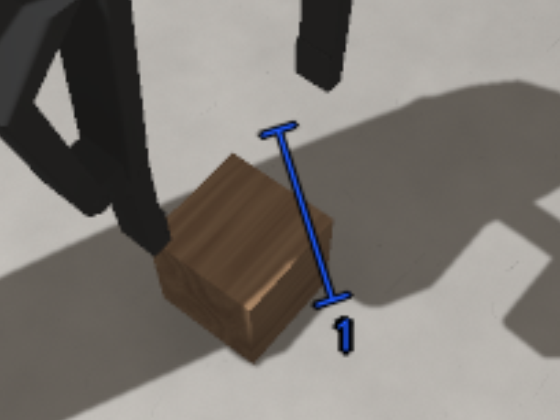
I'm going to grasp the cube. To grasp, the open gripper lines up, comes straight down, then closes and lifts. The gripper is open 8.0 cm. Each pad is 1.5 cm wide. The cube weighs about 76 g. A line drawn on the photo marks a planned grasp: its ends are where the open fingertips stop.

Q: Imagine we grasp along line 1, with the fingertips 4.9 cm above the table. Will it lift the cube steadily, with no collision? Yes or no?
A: No
